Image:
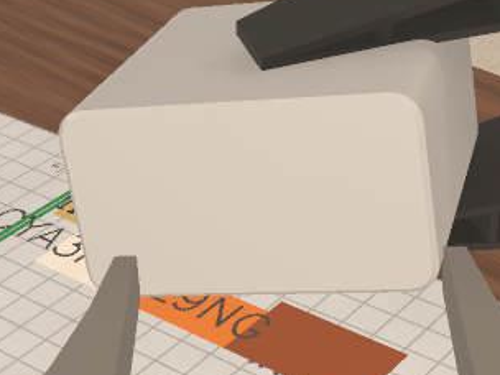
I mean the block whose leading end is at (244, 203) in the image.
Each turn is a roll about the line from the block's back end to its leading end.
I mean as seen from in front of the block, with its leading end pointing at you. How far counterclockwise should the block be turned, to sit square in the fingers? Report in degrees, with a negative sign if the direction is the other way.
-10
